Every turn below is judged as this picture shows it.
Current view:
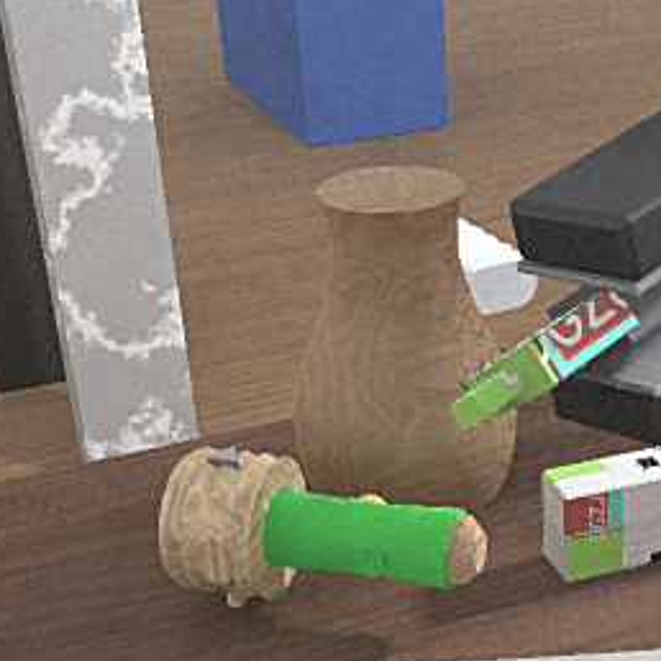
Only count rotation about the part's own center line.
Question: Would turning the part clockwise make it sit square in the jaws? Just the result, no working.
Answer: Yes
